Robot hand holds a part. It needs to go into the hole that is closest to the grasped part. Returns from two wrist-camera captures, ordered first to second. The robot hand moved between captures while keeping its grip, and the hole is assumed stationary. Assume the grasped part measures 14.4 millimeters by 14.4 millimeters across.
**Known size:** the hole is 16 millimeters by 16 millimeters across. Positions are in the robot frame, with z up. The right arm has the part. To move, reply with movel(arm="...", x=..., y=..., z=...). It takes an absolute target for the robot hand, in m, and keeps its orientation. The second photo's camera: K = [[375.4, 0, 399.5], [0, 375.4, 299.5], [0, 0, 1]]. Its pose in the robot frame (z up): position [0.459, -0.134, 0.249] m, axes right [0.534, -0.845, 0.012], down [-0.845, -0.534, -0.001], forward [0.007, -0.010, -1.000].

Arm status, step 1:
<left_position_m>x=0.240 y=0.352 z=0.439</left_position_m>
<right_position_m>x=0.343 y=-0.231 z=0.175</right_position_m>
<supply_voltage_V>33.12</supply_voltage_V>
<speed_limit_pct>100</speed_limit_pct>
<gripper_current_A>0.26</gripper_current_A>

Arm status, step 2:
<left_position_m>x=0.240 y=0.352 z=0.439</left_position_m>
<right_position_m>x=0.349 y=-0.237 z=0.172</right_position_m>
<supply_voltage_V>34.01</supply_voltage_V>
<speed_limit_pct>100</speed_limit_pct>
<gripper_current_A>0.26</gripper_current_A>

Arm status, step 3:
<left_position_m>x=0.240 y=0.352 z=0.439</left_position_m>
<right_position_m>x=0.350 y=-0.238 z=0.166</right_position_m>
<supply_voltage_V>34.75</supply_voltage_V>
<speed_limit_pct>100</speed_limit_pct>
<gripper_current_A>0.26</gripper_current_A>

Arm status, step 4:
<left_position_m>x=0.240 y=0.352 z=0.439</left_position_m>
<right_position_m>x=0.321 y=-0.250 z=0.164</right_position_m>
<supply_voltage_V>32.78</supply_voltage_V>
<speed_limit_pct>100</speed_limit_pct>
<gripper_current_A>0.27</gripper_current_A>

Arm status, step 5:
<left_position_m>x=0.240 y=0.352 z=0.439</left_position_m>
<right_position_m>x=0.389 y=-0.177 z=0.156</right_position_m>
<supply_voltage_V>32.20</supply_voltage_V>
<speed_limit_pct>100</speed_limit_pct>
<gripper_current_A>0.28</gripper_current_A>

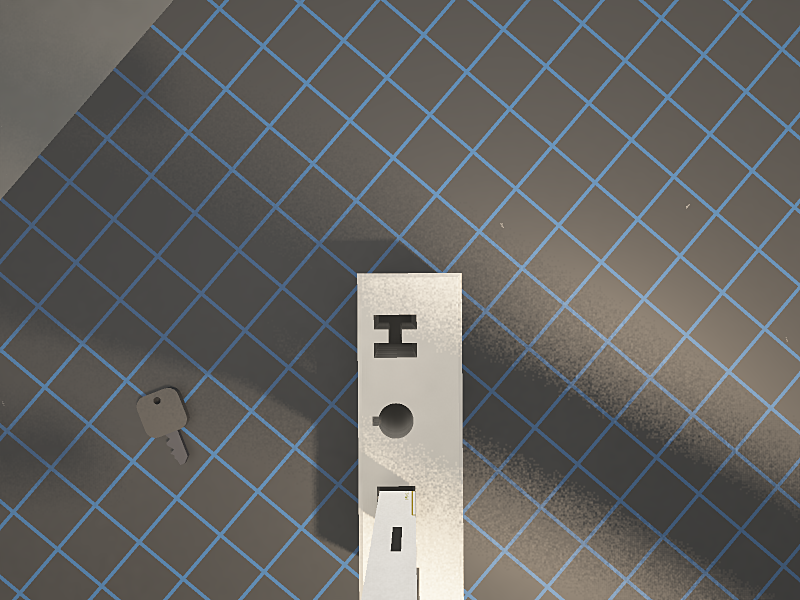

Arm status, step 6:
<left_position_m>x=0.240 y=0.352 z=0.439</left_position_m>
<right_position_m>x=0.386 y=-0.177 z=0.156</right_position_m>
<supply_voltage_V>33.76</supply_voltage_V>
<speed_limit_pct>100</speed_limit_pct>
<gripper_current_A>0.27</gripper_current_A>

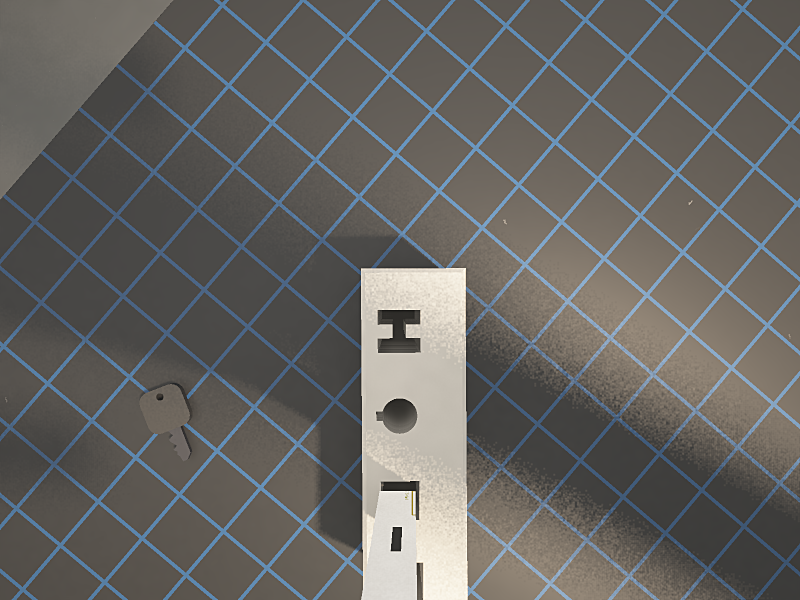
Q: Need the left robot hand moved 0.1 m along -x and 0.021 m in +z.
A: movel(arm="left", x=0.140, y=0.352, z=0.460)
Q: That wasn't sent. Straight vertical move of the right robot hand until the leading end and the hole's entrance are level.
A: movel(arm="right", x=0.386, y=-0.177, z=0.153)
